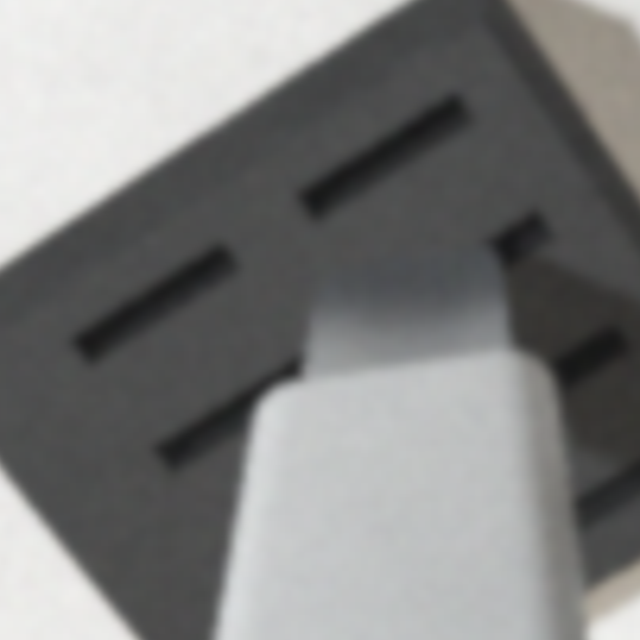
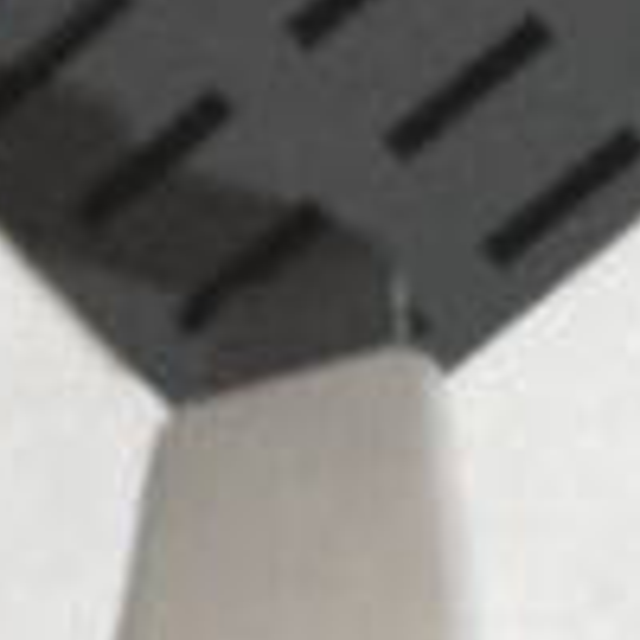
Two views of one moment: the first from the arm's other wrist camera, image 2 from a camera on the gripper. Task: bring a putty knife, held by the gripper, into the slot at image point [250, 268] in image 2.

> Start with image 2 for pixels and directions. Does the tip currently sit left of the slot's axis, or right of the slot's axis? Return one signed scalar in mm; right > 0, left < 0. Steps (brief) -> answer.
Tip at (308, 274), slot at (250, 268)
Gap along the axis ≈ 0.2 mm
Pushed straight in, it lands at (308, 273)
Its miss has a component of 57.5 px right
Scale that way ≈ 10.82 px/mm
Offset = 57.5 / 10.82 = 5.3 mm
Answer: +5.3
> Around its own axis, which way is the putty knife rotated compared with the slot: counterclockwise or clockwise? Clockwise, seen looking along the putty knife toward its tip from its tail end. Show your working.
Across its tip, its midline runs from (230, 296) to (386, 251)
Matched to the slot, that would run from (247, 324) to (369, 223)
So it's rolled about 24° clockwise
Answer: clockwise
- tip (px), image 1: (410, 262)
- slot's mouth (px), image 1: (465, 273)
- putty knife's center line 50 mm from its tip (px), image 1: (407, 479)
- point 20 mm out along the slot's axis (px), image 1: (470, 348)
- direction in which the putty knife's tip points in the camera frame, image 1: [0.00, -0.33, 0.94]
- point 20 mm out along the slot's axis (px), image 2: (242, 342)
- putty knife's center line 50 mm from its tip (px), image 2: (301, 491)
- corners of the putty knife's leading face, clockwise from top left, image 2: (228, 290), (384, 245), (387, 257), (232, 302)
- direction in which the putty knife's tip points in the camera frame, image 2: [0.01, -0.33, 0.94]
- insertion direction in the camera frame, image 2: [0.01, -0.33, 0.94]
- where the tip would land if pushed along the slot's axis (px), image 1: (410, 262)
